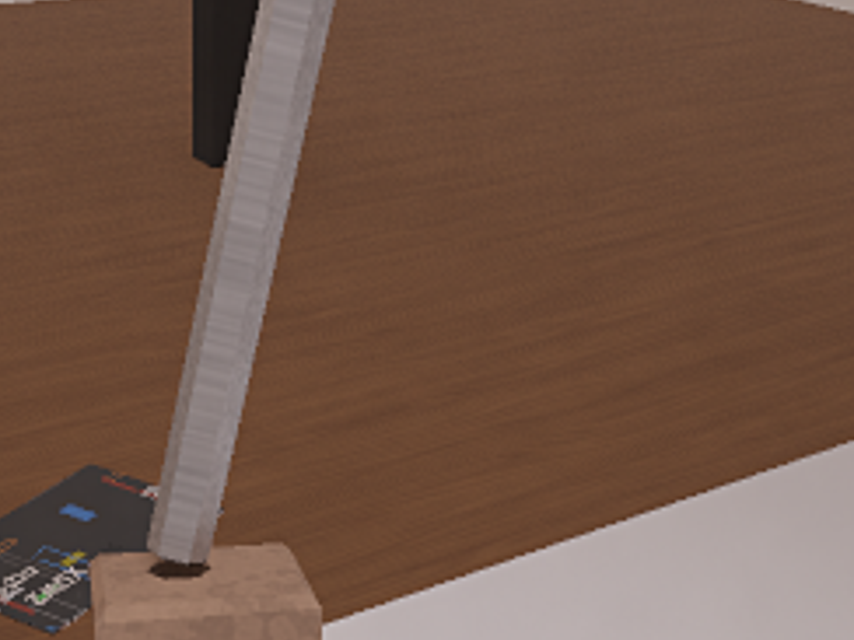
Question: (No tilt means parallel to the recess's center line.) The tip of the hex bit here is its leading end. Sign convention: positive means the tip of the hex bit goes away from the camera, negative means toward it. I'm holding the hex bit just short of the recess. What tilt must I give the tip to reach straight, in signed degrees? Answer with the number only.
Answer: 4
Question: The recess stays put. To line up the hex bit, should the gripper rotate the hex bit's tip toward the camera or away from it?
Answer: Rotate the tip 4° away from the camera.
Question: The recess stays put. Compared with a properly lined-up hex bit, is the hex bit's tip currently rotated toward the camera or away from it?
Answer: The tip is rotated 4° toward the camera.
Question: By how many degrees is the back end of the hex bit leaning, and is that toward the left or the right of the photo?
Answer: 15°, toward the right.
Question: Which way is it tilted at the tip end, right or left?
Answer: left
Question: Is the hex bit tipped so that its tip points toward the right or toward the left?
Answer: Its tip points toward the left.
